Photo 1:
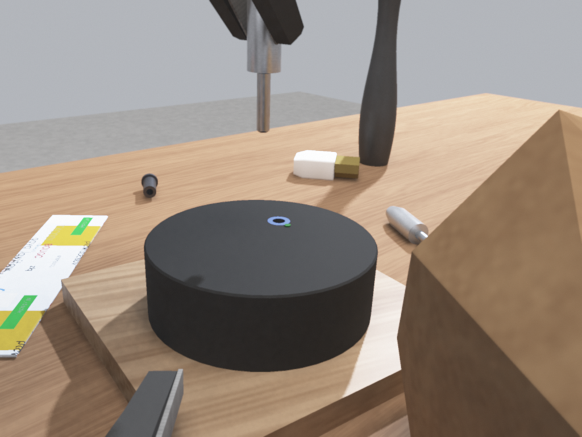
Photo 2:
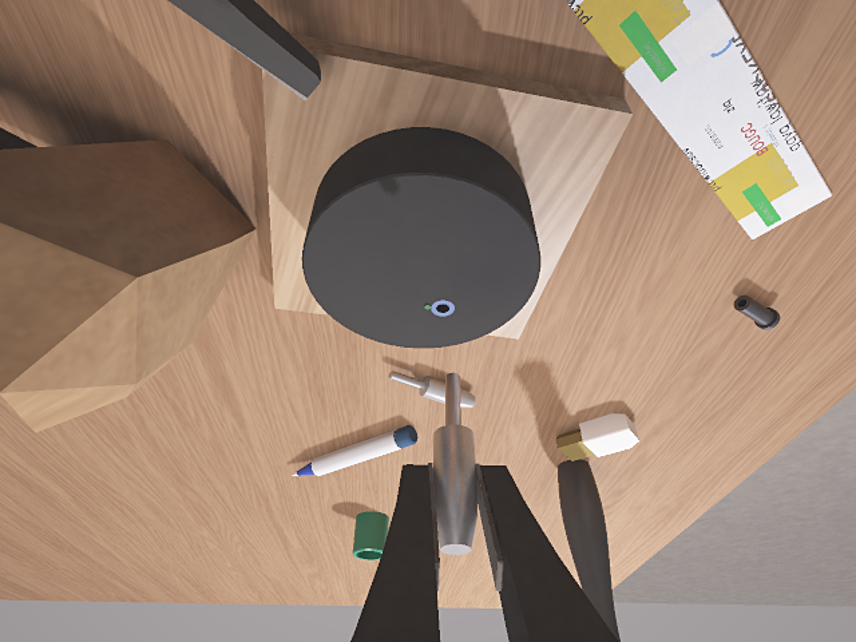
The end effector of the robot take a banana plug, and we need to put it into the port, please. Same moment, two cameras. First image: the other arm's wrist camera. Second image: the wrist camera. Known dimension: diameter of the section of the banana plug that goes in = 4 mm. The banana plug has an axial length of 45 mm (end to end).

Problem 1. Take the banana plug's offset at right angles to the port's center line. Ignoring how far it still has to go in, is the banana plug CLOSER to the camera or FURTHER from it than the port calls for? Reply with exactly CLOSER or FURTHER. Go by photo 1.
CLOSER

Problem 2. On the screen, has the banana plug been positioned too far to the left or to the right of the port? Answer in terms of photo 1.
It has been positioned too far to the left.
